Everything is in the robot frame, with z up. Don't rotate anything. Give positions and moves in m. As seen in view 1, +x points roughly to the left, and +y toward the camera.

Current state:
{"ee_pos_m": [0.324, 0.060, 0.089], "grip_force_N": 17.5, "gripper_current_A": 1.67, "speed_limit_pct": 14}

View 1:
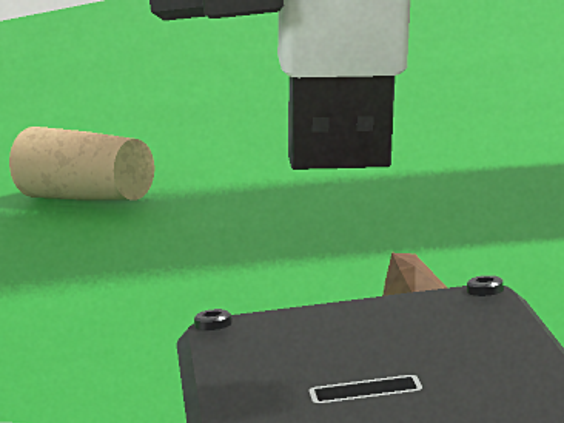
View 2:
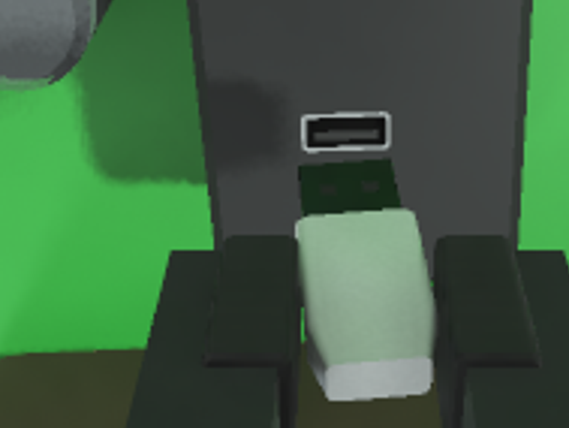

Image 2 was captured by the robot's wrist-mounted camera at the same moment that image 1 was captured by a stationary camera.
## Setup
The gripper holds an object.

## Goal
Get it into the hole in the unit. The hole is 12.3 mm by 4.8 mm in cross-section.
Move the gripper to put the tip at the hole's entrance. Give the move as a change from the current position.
[-0.001, 0.006, -0.027]
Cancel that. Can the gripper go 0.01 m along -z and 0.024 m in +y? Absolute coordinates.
[0.324, 0.084, 0.079]
